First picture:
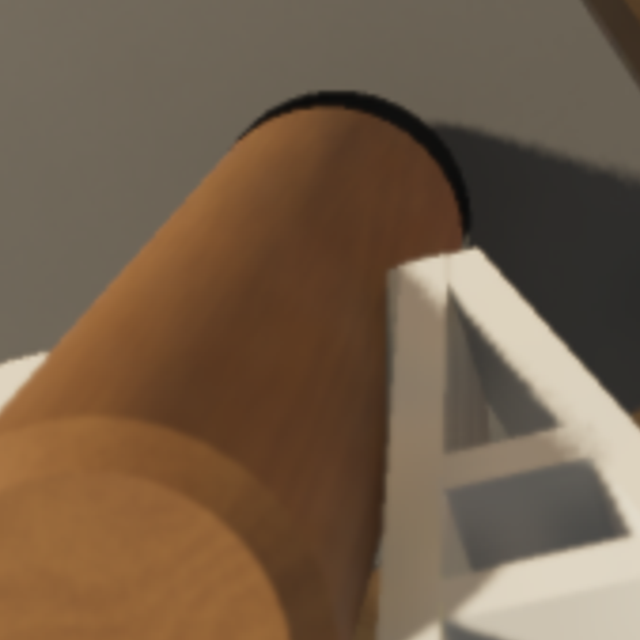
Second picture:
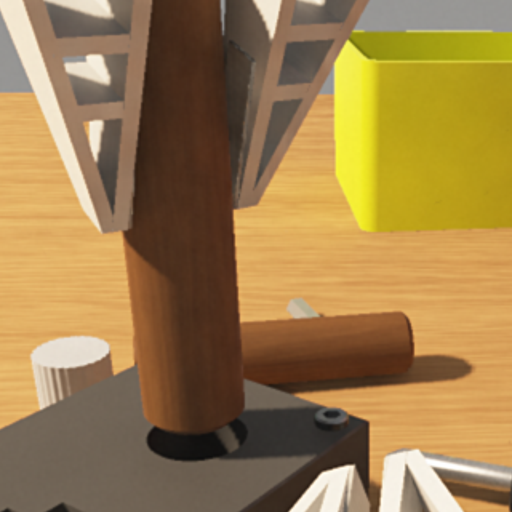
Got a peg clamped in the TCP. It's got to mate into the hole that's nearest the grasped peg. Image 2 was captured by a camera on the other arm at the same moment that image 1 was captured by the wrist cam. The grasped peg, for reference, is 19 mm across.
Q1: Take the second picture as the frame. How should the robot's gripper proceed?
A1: It's lined up and straight, so slide it straight in.
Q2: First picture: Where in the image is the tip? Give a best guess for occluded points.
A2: (331, 234)
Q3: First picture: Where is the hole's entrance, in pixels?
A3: (340, 218)
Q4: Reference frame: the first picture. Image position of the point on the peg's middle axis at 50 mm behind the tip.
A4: (220, 435)
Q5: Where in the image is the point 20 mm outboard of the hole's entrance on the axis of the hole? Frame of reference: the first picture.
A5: (306, 281)
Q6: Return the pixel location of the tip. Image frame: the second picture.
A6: (195, 414)
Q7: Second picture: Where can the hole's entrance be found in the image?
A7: (197, 435)
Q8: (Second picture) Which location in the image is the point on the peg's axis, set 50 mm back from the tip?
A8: (172, 152)
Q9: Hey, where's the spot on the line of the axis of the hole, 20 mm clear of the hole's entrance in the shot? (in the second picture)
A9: (189, 341)
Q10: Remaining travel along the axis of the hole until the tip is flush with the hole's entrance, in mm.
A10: 4.7 mm
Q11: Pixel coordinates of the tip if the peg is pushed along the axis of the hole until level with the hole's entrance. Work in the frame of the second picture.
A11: (197, 435)
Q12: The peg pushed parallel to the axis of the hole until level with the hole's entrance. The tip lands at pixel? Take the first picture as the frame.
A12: (339, 220)
